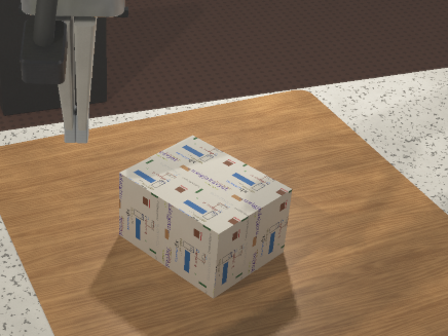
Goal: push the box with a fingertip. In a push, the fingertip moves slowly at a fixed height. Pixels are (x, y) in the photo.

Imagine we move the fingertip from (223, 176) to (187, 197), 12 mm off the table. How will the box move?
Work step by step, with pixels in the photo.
In the photo, it goes mostly left.
The center of mass is at (202, 212). Projected to the push's height, it's at (201, 233).
The push's line passes above the center of mass.
Pushing left, above the center of mass, turns it counterclockwise.
Answer: It slides, and turns counterclockwise by about 20° (seen from above).
